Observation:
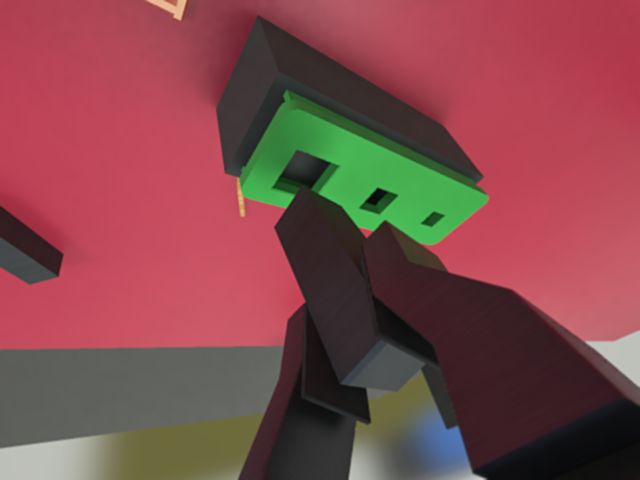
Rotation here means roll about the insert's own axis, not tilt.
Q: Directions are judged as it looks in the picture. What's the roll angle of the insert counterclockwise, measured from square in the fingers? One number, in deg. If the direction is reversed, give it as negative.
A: 0
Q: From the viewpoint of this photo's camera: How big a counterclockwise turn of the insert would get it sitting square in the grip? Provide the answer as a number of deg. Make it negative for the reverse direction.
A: 0
